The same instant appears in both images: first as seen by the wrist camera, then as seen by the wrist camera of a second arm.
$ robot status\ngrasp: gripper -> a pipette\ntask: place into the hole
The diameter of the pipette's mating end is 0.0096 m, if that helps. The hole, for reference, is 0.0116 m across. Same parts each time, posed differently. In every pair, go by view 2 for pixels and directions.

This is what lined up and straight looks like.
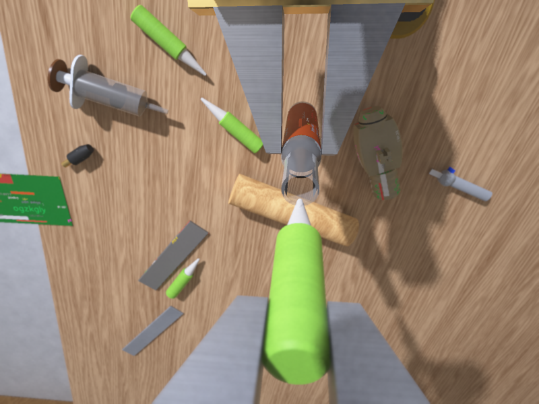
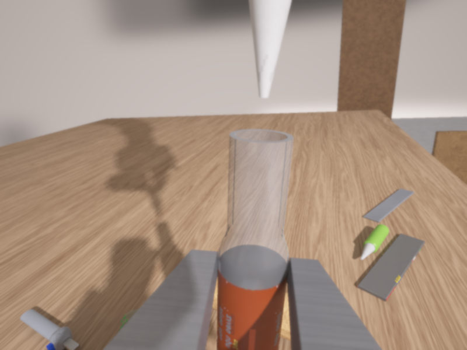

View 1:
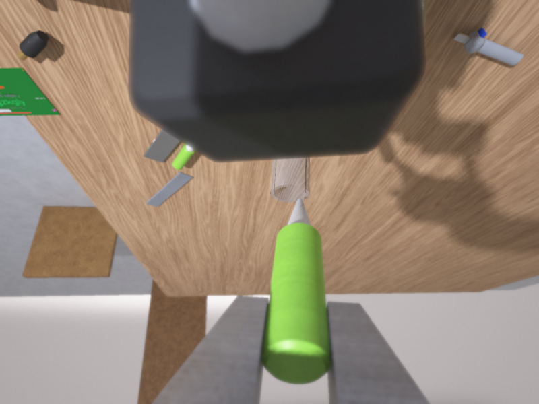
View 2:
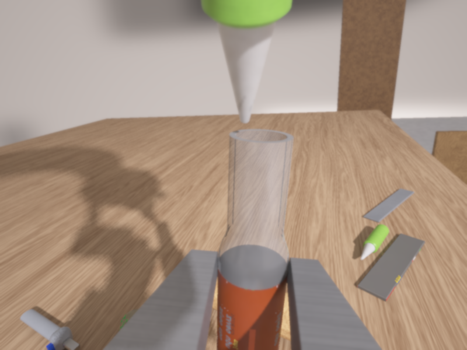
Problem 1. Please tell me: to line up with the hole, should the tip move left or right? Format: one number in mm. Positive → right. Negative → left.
3.8
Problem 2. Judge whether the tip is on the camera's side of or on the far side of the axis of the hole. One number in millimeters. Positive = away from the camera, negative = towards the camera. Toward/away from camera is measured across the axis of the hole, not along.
-1.8
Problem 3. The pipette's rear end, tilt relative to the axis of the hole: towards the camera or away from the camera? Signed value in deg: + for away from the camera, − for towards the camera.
-34
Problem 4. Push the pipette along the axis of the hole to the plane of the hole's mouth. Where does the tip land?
(244, 136)
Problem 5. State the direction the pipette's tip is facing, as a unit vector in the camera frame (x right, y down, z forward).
[0.02, 0.58, 0.81]

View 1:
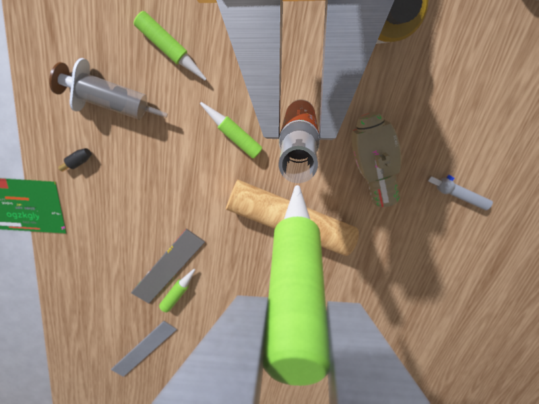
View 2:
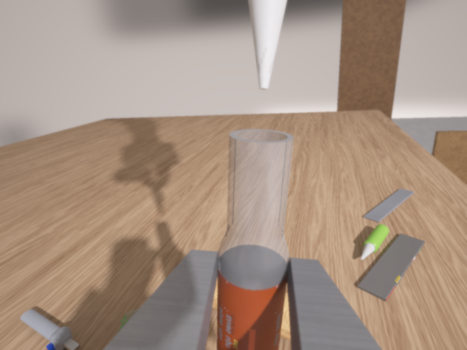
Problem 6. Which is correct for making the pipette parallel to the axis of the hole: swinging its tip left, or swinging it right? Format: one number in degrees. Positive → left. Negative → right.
1
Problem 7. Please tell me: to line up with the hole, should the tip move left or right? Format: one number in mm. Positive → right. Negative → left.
0.1
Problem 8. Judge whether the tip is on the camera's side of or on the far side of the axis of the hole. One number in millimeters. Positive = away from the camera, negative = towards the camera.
4.9
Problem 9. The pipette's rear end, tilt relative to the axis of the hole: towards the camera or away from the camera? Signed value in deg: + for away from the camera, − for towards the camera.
11
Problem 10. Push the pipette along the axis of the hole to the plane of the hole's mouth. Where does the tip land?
(260, 131)
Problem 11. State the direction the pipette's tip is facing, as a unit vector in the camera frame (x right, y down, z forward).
[-0.03, 0.99, 0.15]

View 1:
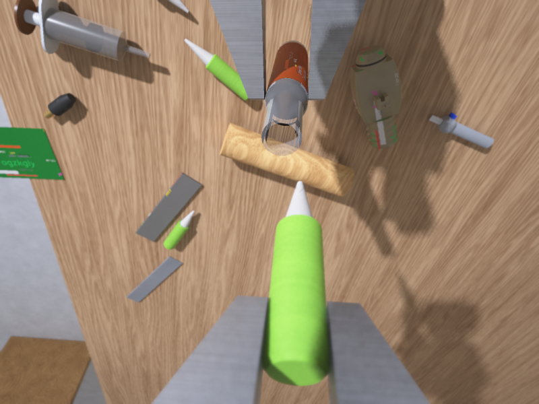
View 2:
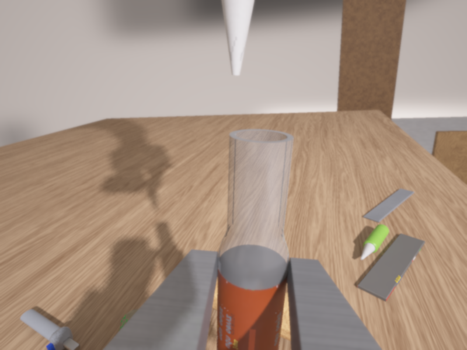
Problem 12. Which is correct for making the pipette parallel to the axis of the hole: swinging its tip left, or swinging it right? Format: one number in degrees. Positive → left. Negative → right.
0
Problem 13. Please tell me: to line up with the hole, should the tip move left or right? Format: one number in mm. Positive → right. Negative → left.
6.6
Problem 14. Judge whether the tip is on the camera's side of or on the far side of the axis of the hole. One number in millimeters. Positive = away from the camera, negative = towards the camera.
10.5
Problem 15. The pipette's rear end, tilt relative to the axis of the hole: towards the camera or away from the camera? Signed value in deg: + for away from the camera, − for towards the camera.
0
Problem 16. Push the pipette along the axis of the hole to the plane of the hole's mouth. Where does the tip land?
(234, 125)
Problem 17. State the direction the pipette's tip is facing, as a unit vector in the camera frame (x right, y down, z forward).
[-0.03, 0.94, 0.34]

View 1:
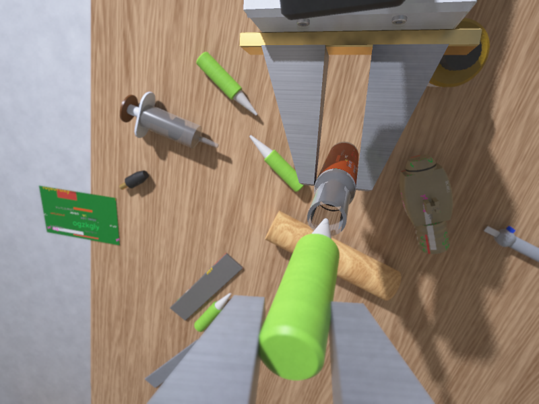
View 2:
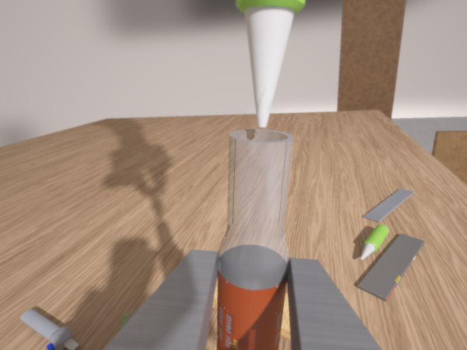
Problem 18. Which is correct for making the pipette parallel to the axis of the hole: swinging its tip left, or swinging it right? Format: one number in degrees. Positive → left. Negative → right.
0
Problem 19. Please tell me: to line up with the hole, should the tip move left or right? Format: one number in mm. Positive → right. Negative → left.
0.0
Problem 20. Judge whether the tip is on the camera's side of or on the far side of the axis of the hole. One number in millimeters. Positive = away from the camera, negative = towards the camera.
-0.1
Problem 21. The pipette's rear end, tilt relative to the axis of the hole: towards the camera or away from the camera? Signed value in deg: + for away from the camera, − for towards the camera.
0
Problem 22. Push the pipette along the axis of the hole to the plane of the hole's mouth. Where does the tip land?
(261, 135)
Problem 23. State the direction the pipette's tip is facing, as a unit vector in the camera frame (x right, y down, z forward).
[-0.03, 0.94, 0.34]
